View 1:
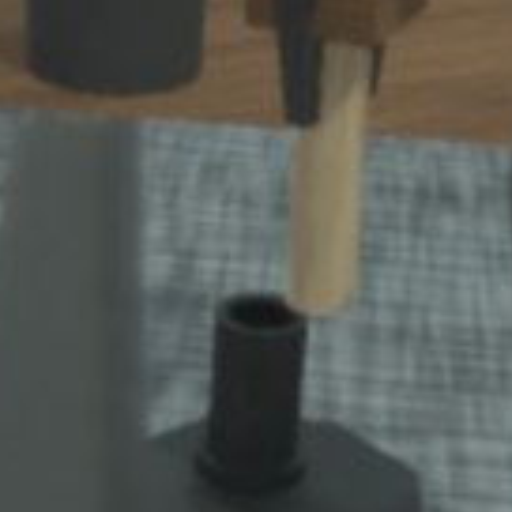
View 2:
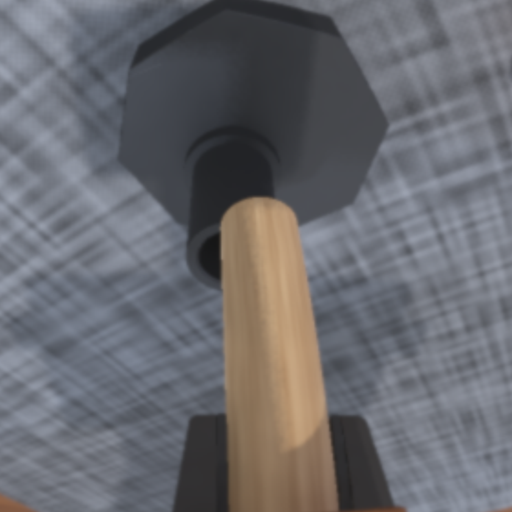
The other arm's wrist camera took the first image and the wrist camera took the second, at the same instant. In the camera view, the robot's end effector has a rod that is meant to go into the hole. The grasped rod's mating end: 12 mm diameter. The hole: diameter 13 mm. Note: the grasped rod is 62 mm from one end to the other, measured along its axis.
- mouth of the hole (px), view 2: (233, 259)
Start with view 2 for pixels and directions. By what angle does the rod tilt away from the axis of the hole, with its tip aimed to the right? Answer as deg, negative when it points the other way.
-1.6
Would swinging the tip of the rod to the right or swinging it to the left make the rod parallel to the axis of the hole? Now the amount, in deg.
right, 1.6°
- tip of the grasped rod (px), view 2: (259, 227)
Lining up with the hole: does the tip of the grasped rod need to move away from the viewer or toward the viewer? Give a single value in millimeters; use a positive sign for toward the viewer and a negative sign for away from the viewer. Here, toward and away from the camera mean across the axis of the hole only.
-14.4
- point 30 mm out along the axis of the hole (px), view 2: (233, 387)
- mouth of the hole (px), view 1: (262, 312)
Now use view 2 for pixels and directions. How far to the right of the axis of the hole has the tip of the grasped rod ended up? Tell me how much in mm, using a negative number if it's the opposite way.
+4.6
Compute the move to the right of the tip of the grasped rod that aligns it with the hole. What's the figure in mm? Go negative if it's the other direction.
-4.6
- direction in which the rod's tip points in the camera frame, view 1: [0.00, 0.90, 0.44]
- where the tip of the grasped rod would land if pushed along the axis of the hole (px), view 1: (315, 345)
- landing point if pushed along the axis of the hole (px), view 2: (257, 195)
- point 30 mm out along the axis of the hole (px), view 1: (274, 163)
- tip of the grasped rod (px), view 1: (320, 300)
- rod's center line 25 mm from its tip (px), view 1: (327, 170)
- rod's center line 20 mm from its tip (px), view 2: (268, 320)
